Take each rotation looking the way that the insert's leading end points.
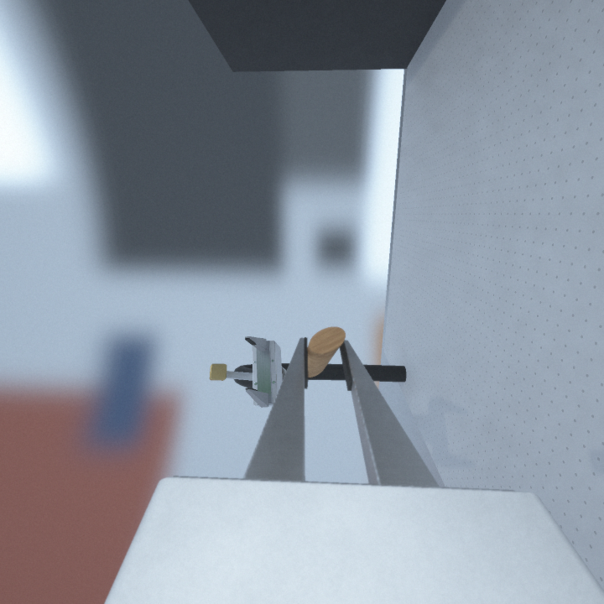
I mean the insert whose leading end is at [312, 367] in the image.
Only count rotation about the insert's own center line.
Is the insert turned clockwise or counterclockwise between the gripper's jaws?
Counterclockwise
